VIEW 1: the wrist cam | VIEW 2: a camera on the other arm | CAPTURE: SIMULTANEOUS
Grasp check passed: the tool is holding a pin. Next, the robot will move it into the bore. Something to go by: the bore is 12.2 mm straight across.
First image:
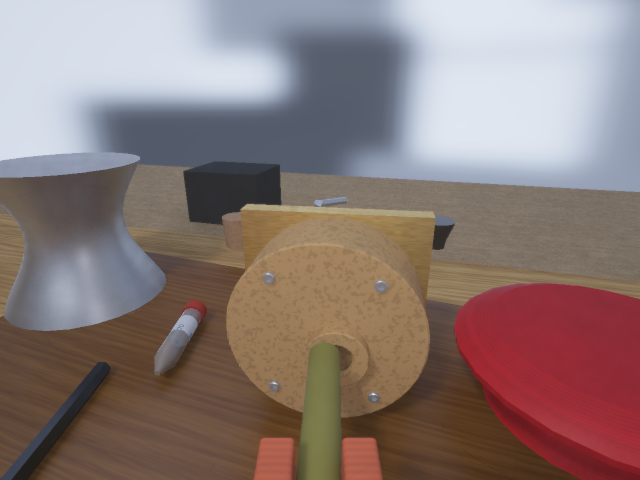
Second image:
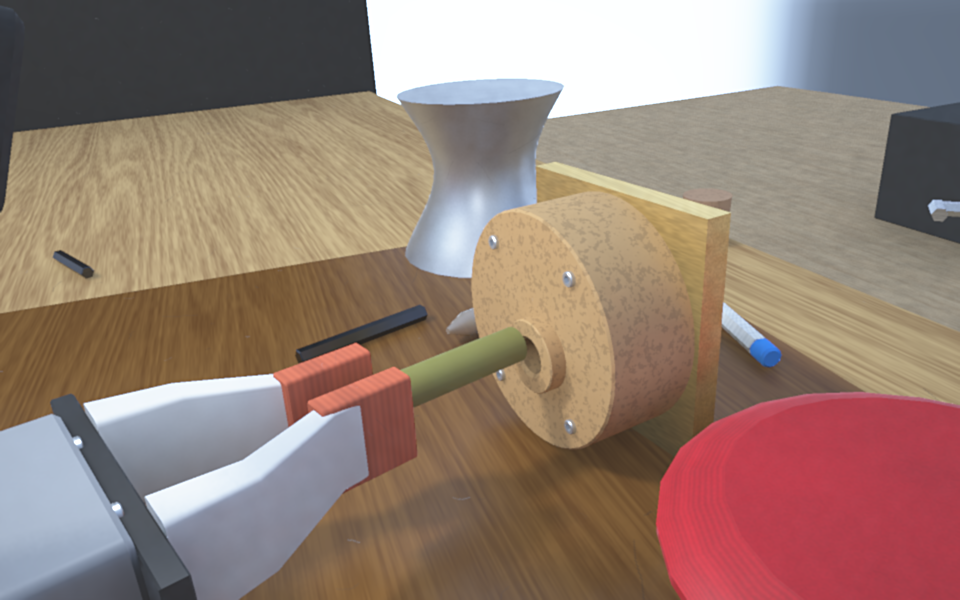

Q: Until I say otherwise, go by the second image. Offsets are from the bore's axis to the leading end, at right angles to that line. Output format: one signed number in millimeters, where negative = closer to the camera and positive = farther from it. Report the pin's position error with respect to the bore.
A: 2

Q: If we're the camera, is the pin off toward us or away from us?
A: away from us

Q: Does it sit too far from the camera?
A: Yes.

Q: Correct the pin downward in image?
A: Yes

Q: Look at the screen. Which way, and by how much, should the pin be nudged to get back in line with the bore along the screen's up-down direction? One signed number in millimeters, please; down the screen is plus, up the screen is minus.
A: +5 mm

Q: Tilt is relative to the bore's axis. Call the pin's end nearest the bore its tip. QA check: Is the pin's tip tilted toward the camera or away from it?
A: The tip is tilted 5° away from the camera.

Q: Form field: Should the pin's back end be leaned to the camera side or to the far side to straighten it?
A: The back end should be leaned 5° to the far side.

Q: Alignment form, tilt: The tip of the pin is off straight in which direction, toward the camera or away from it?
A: The tip is off straight by 5° away from the camera.

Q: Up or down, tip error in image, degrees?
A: Up 4°
